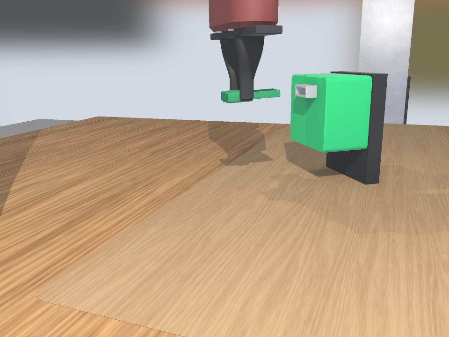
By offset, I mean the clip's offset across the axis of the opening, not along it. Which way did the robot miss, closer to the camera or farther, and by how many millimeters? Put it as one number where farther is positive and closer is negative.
-5 mm
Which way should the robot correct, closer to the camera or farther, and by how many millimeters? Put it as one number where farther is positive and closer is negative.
+5 mm
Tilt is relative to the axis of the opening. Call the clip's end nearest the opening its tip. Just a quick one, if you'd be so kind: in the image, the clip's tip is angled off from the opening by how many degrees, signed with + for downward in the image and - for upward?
-2°
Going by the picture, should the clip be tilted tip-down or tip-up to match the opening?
tip-down
